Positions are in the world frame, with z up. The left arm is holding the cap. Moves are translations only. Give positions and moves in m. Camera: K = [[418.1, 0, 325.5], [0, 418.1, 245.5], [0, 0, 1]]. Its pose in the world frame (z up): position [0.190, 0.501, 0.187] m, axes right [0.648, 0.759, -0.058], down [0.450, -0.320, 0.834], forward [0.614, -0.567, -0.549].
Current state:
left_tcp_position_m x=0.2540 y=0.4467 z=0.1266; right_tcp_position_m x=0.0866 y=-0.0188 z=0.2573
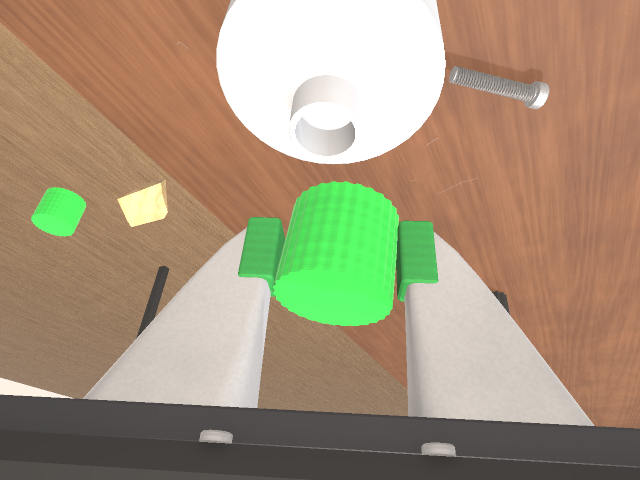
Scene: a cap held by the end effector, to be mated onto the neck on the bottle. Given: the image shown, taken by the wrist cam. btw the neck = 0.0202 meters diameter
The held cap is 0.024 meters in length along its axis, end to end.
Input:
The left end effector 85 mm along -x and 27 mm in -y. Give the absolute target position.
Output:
x=0.1690 y=0.4197 z=0.1266
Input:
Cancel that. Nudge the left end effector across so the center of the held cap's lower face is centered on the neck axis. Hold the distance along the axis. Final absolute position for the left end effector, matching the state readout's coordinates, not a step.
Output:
x=0.2445 y=0.4462 z=0.1266
